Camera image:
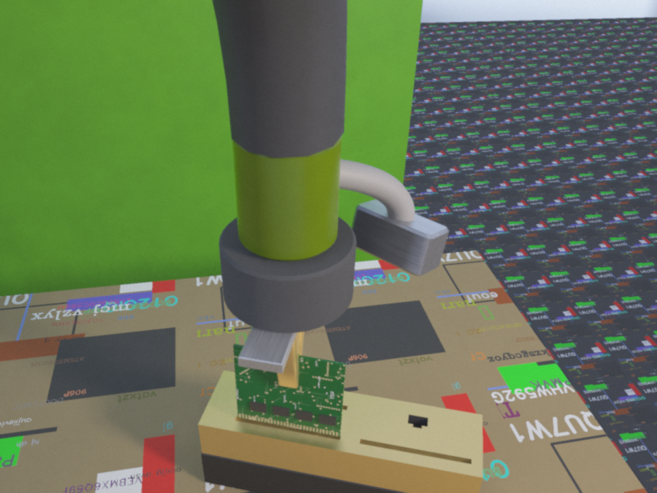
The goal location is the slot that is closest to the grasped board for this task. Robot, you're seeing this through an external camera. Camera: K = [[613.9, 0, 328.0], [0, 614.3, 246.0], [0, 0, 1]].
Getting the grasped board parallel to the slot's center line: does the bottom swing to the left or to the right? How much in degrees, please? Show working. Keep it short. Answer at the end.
Bottom at [288, 426]
30 mm back along its center line: [288, 391]
If it were straight, that would be at [288, 391]
The difference has a component of 0.6 px to the right
At about 1.74 px/mm, that's 0.6 / 1.74 = 0.3 mm
Its upper end leans asin(0.3 / 30) = 1° that way, so its bottom points to the left
Answer: 1 deg right

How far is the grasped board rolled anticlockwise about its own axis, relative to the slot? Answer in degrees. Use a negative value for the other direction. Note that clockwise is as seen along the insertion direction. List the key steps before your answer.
Across its bottom, its midline runs from [239, 416] to [338, 435]
Matched to the slot, that would run from [239, 416] to [338, 435]
So it's rolled about 0°
Answer: 0

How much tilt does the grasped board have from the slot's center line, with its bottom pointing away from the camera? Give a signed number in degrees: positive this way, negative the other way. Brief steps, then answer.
If it were straight, the grasped board would be seen about 40° from end-on
It's seen about 39° from end-on
Its upper end leans 40 - 39 = 1° nearer to the camera, so its bottom points further from the camera
Answer: +1
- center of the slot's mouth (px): [287, 427]
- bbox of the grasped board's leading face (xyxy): [239, 415, 338, 436]
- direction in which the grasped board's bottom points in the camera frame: [-0.04, 0.83, 0.56]
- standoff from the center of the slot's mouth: 1.6 mm
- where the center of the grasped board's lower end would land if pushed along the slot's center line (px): [288, 427]
